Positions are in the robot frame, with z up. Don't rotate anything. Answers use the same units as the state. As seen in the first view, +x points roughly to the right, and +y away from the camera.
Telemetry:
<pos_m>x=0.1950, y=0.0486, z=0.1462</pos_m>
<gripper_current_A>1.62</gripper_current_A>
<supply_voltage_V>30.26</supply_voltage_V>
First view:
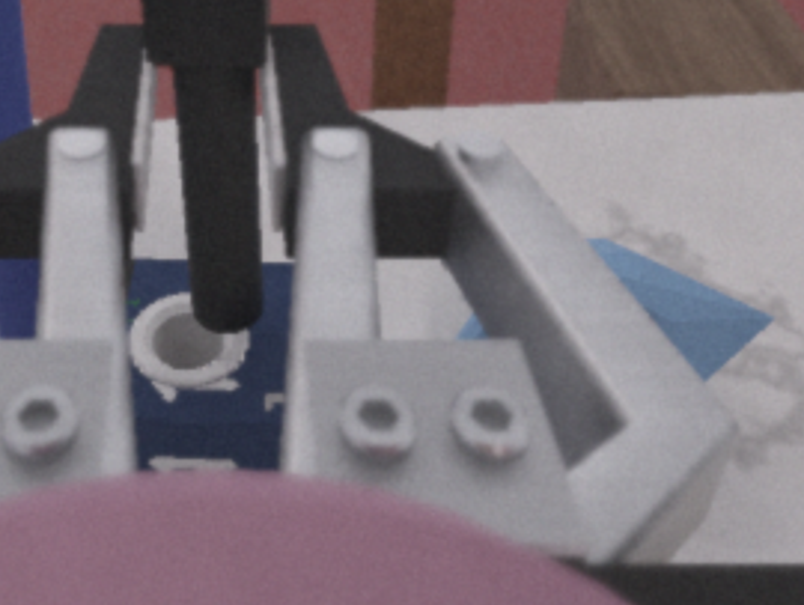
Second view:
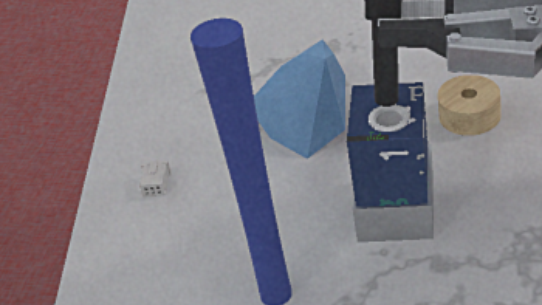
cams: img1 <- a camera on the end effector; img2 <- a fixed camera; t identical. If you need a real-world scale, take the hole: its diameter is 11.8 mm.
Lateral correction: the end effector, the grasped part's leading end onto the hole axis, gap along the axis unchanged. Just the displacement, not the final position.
x=-0.0062, y=0.0007, z=0.0000
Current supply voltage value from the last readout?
30.26 V
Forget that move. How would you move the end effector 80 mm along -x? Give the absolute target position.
x=0.1150, y=0.0486, z=0.1462
